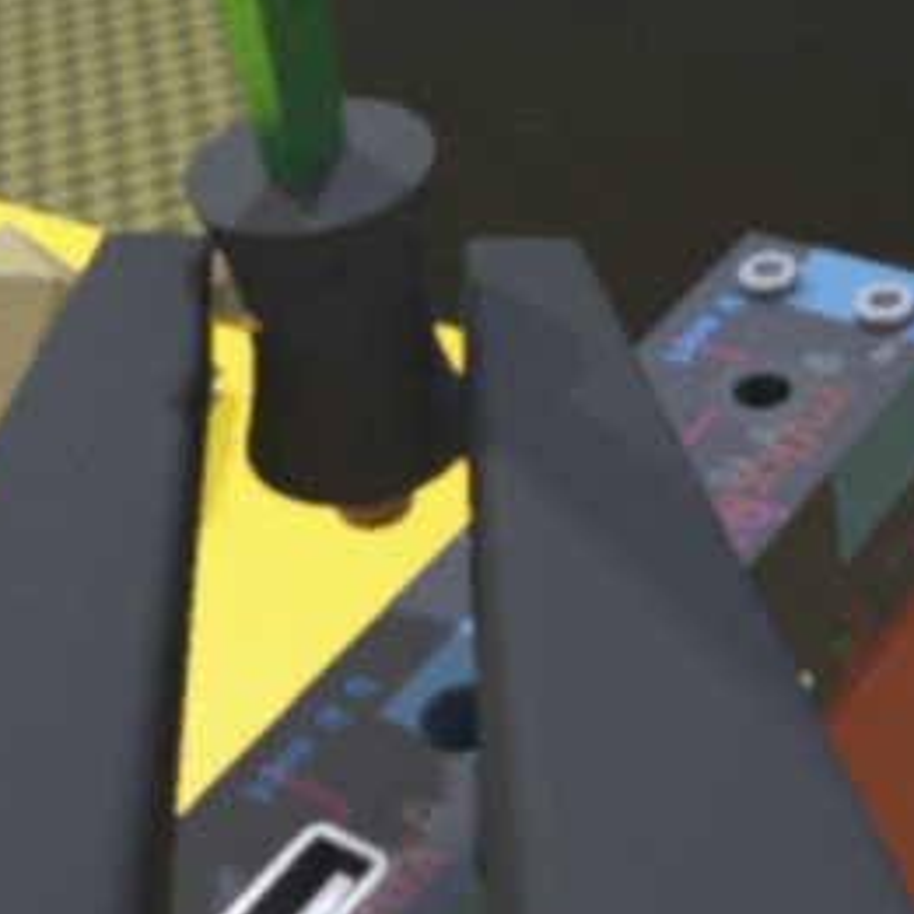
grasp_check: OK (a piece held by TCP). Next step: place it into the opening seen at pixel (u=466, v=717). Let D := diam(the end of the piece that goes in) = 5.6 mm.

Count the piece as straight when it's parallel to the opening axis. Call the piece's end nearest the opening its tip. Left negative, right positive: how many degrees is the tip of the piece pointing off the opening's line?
-2°
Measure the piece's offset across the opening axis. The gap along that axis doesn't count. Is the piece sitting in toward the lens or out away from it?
out
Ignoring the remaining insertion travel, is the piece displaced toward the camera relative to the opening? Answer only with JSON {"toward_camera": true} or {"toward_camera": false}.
{"toward_camera": false}
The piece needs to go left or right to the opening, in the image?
Right
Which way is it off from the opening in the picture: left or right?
Left
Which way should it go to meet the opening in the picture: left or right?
Right
